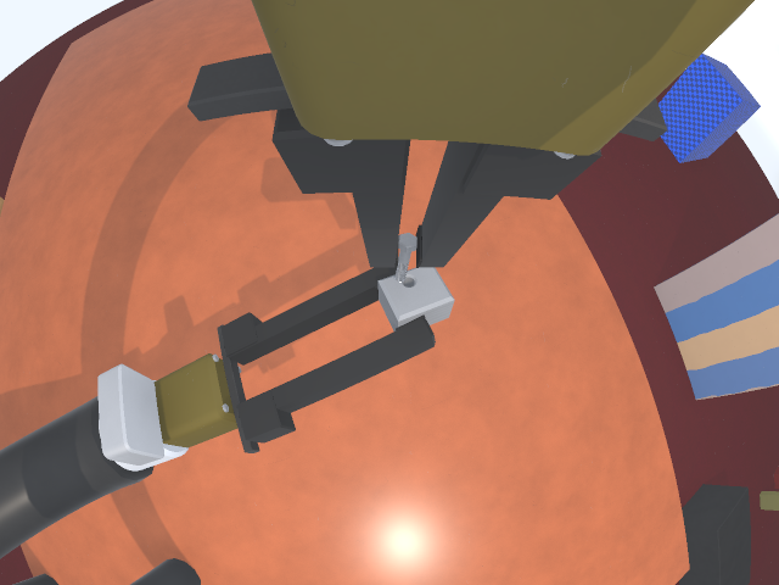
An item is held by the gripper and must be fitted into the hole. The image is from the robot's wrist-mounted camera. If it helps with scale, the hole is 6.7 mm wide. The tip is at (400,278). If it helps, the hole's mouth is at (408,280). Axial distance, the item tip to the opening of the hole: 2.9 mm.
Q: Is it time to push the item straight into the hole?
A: No. Swing the item's rear end 4.9 degrees to the left and 3.2 degrees toward the viewer, pivoting on its tip. Move the item 0.0049 m to the right and 0.0010 m away from the viewer. Then slide it straight in.
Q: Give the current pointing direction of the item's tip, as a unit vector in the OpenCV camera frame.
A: [-0.10, 0.57, 0.81]
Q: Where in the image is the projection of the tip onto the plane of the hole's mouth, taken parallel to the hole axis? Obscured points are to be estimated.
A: (400,281)
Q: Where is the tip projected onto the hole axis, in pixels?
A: (409,277)
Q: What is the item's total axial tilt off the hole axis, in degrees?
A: 5.9 degrees
